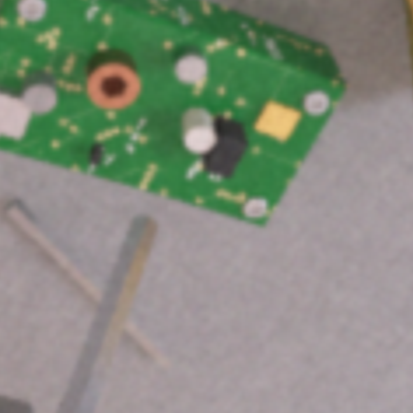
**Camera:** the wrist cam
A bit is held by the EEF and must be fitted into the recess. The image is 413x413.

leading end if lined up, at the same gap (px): (126, 209)
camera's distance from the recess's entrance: 20.8 cm

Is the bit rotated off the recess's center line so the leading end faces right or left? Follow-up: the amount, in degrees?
15° right

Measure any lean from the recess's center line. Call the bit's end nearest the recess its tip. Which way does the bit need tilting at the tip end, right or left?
Left

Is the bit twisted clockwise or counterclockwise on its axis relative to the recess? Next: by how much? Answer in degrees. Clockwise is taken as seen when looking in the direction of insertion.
Can't tell exactly from this view: probably between 7° clockwise and 30° counterclockwise. A closer look or another angle would help.

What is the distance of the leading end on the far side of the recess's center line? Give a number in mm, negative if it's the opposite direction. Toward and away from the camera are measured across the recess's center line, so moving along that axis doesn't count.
4

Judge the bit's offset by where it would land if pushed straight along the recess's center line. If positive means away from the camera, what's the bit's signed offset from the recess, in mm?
+4 mm
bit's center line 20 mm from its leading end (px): (119, 292)
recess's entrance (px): (113, 87)
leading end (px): (144, 224)
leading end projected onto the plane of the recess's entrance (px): (129, 100)

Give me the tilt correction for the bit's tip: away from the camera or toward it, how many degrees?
Toward the camera, 6°

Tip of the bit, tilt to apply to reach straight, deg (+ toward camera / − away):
6°
